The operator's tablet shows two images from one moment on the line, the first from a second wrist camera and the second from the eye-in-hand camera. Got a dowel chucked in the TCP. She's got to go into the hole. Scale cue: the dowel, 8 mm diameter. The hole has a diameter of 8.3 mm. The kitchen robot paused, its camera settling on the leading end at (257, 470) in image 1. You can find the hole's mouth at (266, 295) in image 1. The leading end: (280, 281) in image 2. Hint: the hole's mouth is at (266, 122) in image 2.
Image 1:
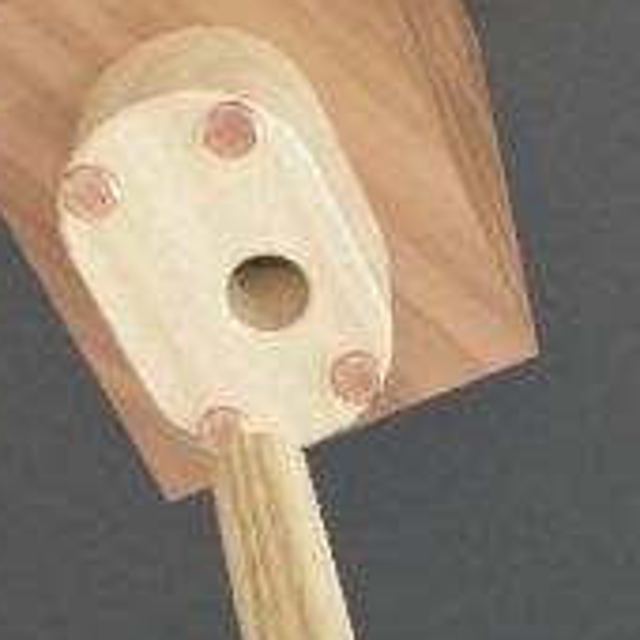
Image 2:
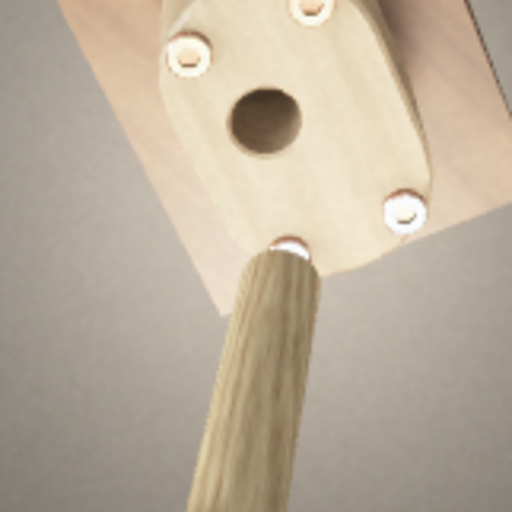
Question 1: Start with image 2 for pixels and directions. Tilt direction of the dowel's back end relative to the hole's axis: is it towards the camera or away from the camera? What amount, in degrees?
Towards, 1°
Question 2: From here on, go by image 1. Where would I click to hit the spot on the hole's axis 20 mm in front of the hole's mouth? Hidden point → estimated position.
(262, 392)
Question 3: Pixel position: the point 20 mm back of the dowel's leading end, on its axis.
(289, 603)
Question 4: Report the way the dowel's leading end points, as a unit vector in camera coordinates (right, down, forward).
[-0.14, -0.52, 0.84]
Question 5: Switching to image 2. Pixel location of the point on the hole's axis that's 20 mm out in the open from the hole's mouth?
(274, 204)
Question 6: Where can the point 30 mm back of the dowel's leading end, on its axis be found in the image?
(246, 458)
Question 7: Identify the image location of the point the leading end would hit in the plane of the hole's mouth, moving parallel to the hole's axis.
(266, 128)
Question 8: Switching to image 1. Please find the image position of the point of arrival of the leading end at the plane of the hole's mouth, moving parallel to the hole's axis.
(266, 289)
